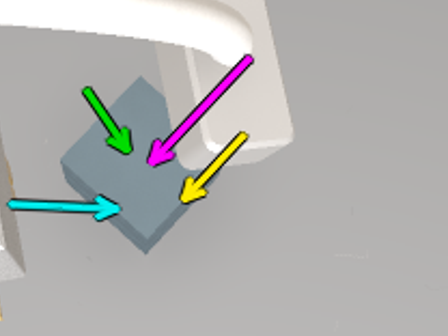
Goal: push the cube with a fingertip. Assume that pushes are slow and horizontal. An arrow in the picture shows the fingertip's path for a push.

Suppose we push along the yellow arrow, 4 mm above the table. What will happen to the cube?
It slides, and turns clockwise by about 40° (seen from above).
